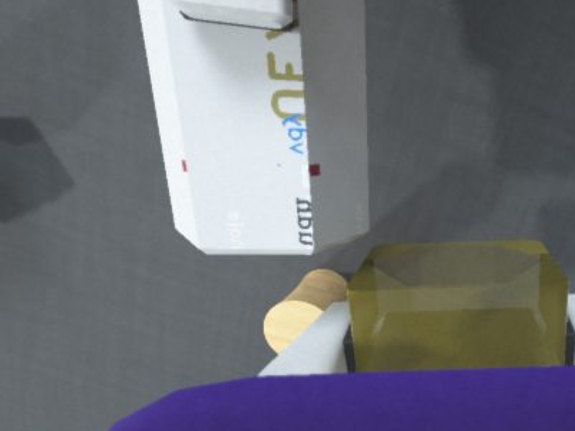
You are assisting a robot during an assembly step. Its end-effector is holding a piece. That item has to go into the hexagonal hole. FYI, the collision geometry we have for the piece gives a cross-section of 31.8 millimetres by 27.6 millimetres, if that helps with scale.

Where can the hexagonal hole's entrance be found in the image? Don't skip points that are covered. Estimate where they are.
(457, 261)
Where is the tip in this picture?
(275, 235)
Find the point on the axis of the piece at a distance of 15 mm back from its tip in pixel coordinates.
(267, 144)
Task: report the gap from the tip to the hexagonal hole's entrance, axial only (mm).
8.0
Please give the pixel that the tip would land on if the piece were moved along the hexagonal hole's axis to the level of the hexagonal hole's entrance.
(283, 279)
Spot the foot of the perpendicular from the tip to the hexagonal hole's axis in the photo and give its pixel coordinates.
(455, 220)
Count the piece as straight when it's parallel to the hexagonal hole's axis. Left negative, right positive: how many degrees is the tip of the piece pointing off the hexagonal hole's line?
-4°
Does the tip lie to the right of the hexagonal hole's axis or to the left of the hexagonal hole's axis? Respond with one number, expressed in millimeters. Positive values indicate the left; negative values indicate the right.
32.3
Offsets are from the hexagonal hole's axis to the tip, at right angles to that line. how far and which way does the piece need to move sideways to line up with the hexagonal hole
32.3 mm right
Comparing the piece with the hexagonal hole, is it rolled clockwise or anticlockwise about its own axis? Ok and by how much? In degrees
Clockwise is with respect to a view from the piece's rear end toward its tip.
8° anticlockwise
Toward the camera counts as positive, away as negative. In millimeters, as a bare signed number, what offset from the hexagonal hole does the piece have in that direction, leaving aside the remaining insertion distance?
2.9
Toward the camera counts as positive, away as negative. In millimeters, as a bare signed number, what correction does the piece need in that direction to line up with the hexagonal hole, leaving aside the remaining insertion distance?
-2.9
